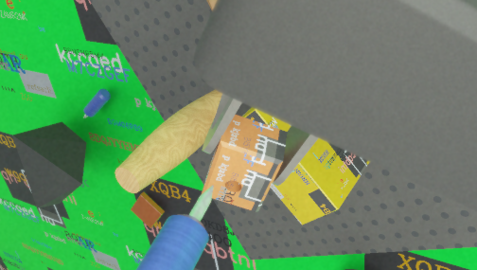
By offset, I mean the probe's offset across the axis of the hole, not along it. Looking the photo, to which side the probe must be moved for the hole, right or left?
Right
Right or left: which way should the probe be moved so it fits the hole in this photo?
right
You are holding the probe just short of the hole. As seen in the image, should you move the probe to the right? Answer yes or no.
Yes
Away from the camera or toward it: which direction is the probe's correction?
Away from the camera.
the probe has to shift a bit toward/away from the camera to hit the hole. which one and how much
away, 29.4 mm
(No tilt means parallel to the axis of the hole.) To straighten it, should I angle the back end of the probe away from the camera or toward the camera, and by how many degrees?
Toward the camera, 6 degrees
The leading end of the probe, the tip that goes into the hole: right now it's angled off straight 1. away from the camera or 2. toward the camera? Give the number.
2
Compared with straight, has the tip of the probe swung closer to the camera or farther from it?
closer
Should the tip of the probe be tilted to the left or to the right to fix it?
The tip should be tilted to the left.
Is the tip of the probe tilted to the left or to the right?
The tip is tilted to the right.
